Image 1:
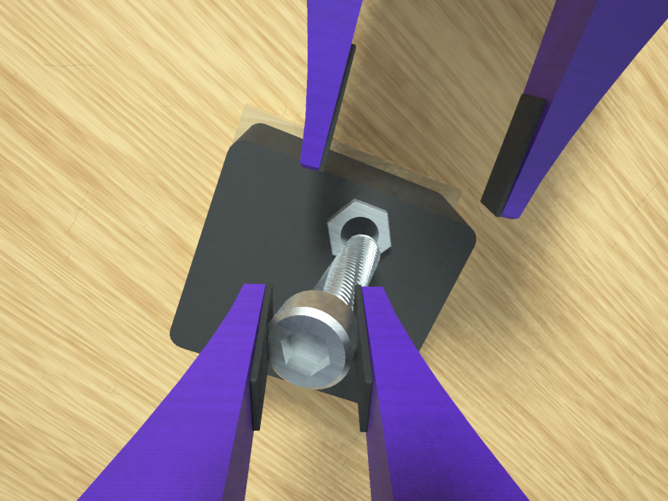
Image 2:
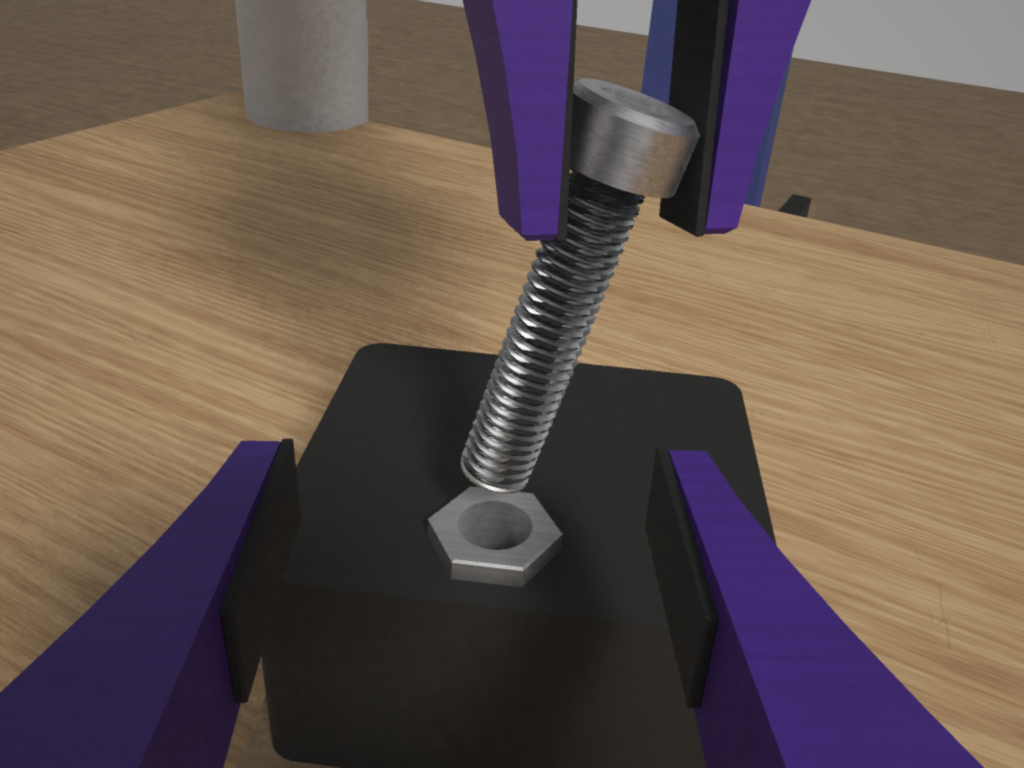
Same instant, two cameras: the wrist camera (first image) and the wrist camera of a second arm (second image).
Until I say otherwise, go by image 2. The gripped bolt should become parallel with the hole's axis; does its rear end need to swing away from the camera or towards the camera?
towards
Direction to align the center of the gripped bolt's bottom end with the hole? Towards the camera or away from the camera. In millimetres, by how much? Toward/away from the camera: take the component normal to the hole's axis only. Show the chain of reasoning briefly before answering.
Image 2: tip at (493,472), hole at (495,524)
Image 1: tip at (362,251), hole at (359,235)
Let g be the gap along the axis, d the offset away from image 2's camera, and s the offset to the right in image 2
s ≈ -0.9 mm
In image 2 it looks 8.4 mm out along the axis: 0.76 g + 0.65 d = 8.4
In image 1 it looks 5.3 mm out along the axis: 0.34 g + 0.81 d - 0.47 s = 5.3
Solving: g = 9.2 mm, d = 2.2 mm
Final answer: towards, 2.2 mm
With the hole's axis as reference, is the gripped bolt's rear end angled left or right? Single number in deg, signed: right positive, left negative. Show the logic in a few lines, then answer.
Tip at (493,472)
50 mm back along its center line: (603,190)
If it were straight, that would be at (510,176)
The difference has a component of 93.9 px right
At about 7.29 px/mm, that's 93.9 / 7.29 = 12.9 mm
Its rear end leans asin(12.9 / 50) = 15° that way, so its tip points left
Final answer: 15
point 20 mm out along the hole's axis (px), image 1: (364,257)
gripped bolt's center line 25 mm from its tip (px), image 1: (345,281)
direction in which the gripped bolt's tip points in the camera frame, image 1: [0.23, -0.31, 0.92]
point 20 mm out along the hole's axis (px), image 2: (501,425)
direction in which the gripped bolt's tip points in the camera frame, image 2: [-0.31, 0.83, 0.46]
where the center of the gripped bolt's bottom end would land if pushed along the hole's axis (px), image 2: (490,515)
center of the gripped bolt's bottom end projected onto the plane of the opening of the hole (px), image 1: (360,241)
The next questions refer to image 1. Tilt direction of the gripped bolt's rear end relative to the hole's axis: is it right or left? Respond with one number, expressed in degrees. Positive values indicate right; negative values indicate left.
-14
